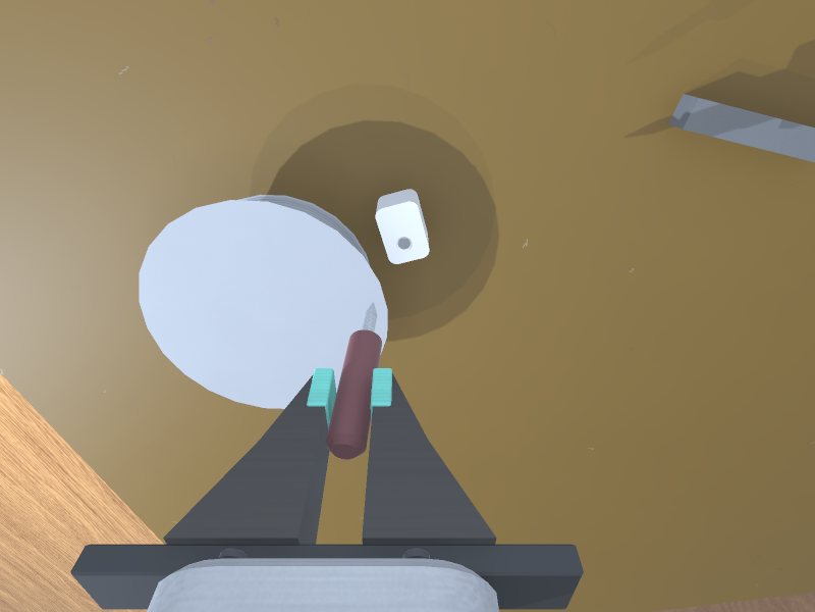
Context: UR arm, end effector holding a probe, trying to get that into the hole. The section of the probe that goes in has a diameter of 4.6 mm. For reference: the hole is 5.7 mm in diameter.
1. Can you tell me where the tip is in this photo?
(373, 303)
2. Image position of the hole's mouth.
(404, 244)
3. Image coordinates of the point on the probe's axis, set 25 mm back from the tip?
(364, 351)
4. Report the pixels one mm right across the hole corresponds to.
2.2
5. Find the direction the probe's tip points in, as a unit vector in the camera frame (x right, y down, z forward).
[0.07, -0.63, 0.77]
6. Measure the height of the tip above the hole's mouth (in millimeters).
49.8
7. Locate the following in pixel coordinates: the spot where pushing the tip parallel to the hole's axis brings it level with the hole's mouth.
(380, 247)
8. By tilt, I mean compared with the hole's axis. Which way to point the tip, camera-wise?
Away from the camera.
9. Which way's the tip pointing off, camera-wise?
Toward the camera.
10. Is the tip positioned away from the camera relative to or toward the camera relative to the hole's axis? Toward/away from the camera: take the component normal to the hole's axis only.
away
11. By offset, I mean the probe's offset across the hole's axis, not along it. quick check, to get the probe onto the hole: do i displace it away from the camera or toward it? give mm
toward the camera, 2.2 mm
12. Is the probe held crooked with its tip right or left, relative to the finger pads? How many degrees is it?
4 degrees right
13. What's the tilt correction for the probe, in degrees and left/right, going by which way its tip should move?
3° left
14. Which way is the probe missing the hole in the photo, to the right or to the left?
It's missing it to the left.
